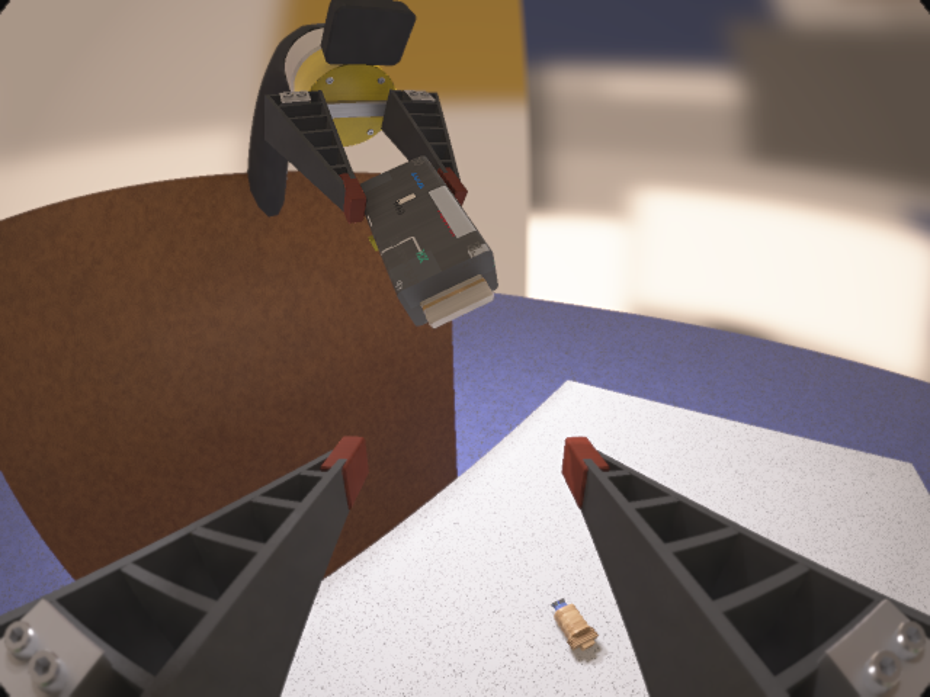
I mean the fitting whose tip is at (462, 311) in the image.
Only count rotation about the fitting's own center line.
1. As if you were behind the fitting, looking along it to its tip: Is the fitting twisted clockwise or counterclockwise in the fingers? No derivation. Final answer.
Clockwise
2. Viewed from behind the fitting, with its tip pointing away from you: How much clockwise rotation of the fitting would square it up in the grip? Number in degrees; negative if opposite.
-28
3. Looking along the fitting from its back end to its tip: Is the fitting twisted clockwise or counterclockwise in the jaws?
Clockwise
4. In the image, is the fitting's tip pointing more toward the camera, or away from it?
Toward
